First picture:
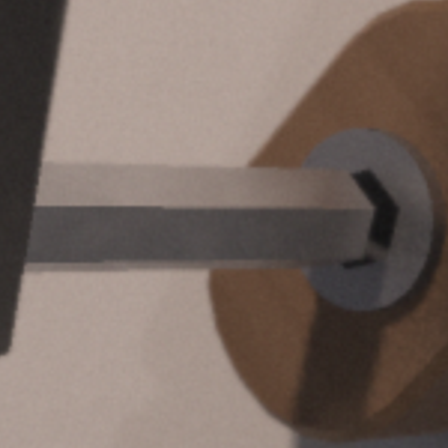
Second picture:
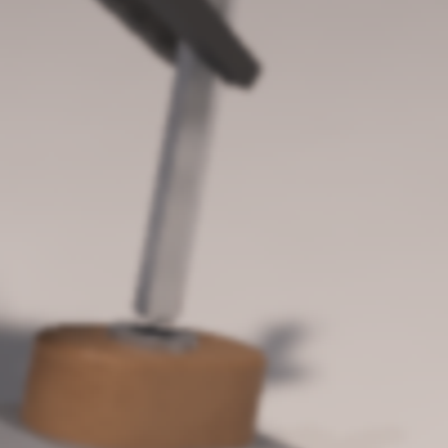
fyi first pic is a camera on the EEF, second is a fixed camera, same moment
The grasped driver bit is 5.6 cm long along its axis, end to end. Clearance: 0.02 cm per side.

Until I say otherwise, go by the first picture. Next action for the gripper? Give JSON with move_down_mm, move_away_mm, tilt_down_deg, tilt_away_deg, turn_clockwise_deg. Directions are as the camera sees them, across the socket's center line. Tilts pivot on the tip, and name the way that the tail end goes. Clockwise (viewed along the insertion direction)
{"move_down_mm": 0.0, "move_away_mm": 0.0, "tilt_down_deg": 0, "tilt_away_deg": 0, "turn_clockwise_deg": 0}
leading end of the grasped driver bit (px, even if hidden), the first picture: (338,219)
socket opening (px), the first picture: (357,219)
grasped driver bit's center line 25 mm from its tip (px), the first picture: (90,217)
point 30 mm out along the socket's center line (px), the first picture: (59,217)
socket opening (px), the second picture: (152,331)
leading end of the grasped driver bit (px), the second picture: (155,317)
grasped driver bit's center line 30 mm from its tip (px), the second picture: (191,120)
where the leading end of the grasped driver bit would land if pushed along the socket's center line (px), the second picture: (153,331)
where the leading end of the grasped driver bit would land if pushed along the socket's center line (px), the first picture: (357,219)
